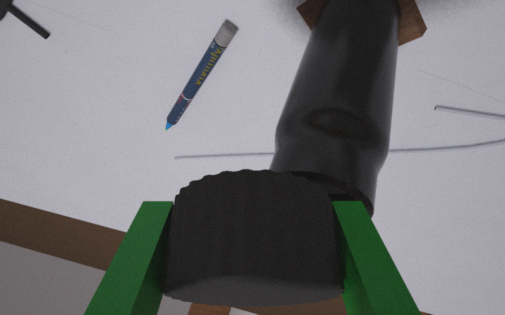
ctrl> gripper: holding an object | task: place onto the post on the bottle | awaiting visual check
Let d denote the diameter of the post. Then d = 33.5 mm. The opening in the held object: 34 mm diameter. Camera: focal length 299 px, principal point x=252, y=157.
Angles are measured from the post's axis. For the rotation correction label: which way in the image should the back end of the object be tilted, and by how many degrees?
Left, 18°
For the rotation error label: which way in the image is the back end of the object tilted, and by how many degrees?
Right, 18°
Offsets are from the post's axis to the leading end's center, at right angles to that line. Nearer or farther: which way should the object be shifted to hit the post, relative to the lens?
Farther
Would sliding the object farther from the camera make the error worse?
No
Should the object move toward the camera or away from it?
away
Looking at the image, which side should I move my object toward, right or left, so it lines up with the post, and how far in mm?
Right, 16 mm
